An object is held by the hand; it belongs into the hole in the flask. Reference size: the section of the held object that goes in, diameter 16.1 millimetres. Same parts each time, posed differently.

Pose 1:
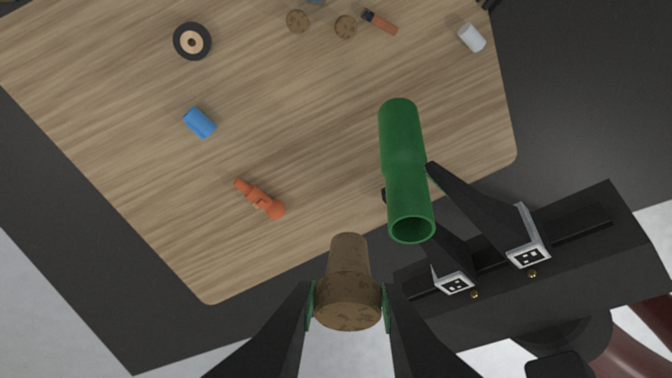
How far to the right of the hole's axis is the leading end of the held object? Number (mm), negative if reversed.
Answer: -25

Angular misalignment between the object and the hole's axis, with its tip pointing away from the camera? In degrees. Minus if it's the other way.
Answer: 0
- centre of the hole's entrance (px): (411, 229)
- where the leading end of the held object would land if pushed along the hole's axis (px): (349, 220)
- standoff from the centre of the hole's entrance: 11 mm

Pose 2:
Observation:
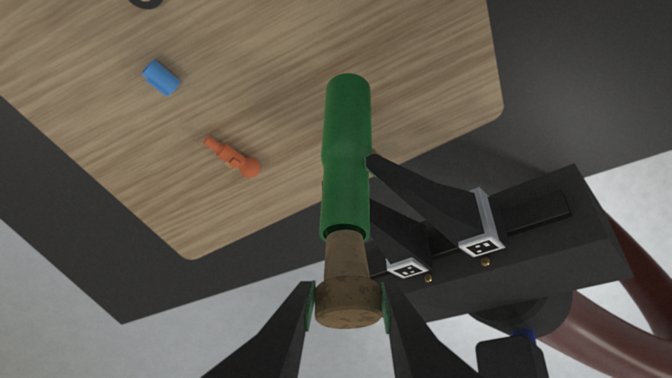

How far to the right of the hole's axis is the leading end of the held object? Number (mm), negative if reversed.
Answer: 0

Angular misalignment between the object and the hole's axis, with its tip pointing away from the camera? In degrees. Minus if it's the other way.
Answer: 0
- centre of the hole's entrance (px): (344, 234)
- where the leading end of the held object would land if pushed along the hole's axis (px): (344, 234)
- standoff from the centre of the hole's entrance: 2 mm

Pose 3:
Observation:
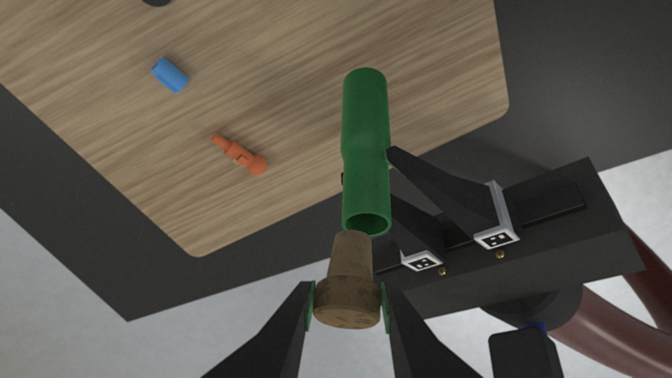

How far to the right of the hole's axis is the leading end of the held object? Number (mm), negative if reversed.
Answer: -5

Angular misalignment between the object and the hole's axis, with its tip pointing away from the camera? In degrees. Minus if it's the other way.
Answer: 0
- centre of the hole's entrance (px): (366, 224)
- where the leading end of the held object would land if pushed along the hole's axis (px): (353, 224)
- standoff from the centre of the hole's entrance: 6 mm

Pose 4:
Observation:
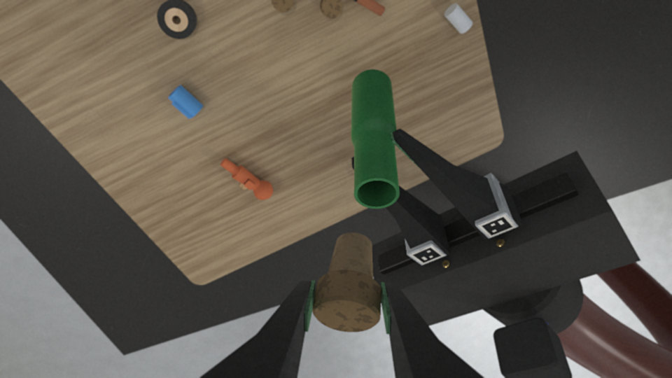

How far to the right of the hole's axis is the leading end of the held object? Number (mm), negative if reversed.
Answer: -9

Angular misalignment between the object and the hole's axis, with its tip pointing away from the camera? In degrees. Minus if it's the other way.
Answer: 4
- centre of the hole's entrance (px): (376, 194)
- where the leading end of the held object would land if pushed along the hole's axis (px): (354, 196)
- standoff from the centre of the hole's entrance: 25 mm
